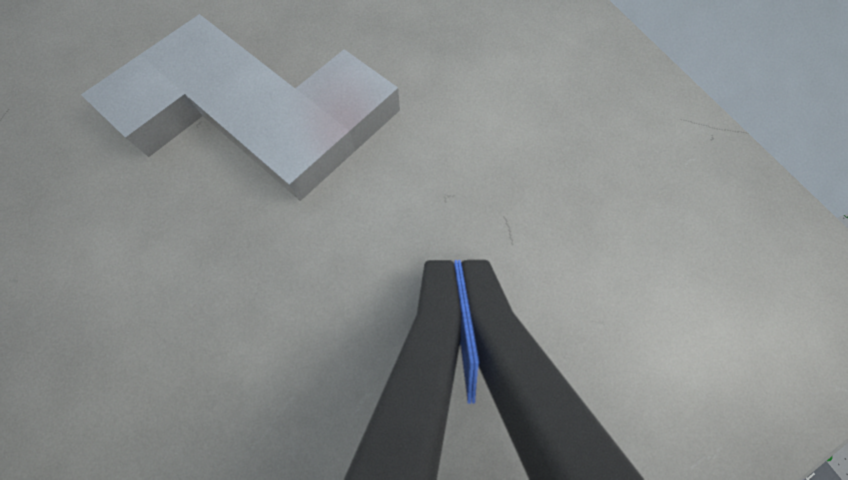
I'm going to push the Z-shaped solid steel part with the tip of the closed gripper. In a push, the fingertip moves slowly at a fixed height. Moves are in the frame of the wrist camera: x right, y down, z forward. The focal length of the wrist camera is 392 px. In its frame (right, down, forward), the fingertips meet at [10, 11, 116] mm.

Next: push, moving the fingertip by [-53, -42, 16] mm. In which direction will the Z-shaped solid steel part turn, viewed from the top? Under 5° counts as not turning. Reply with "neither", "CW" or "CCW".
neither

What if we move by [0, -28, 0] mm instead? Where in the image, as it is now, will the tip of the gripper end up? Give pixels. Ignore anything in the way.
[455, 182]
